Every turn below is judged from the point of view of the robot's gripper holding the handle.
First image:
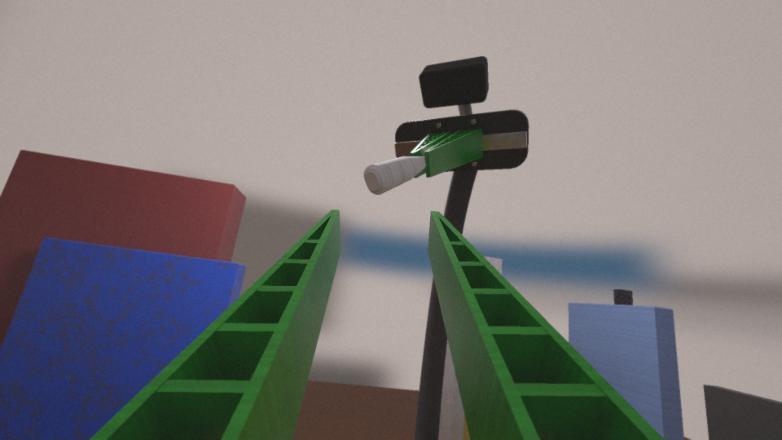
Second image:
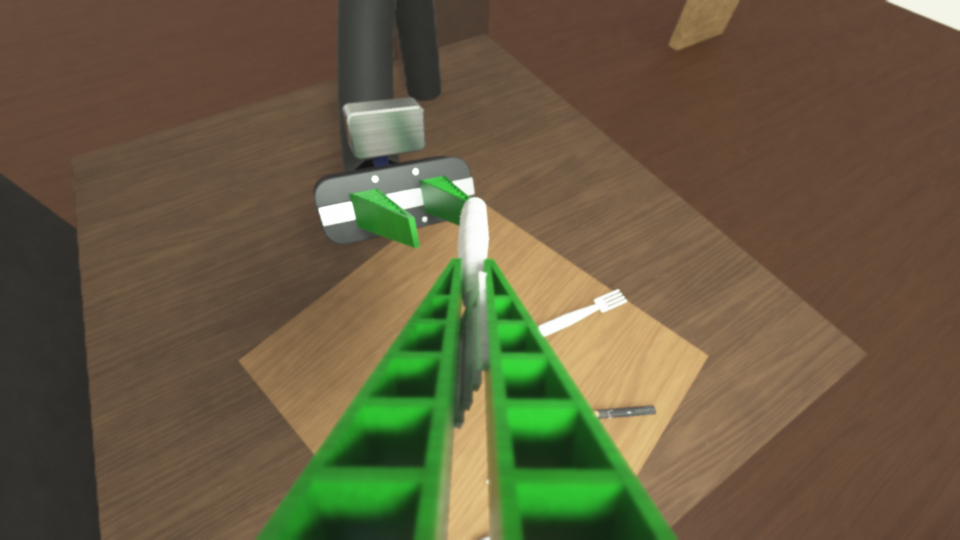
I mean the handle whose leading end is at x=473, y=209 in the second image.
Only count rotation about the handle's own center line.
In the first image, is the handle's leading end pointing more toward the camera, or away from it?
Toward

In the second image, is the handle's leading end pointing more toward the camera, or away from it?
Away

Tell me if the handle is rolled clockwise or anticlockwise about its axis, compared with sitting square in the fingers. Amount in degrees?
18.3° clockwise
